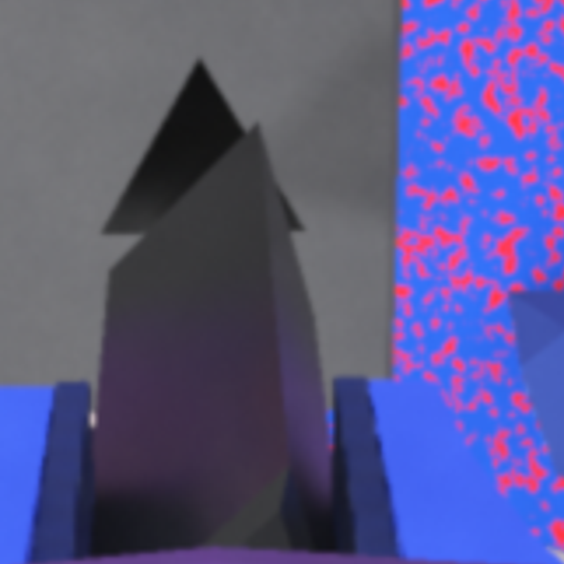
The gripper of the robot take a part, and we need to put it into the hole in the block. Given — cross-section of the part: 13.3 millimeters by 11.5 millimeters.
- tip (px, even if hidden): [227, 232]
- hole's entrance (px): [201, 175]
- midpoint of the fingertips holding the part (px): [212, 445]
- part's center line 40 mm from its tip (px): [239, 531]
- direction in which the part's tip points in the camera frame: [-0.01, -0.46, 0.89]
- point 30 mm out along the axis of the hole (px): [203, 352]
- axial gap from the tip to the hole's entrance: 10.3 mm
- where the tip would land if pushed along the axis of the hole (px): [225, 179]
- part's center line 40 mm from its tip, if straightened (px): [239, 531]
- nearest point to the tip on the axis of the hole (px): [202, 228]
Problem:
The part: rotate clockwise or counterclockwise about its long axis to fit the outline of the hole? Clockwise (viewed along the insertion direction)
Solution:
counterclockwise
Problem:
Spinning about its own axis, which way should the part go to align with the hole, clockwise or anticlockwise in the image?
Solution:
It should go anticlockwise.
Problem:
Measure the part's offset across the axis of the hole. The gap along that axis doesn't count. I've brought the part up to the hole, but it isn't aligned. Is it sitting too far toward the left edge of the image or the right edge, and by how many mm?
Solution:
The right edge, 1.5 mm
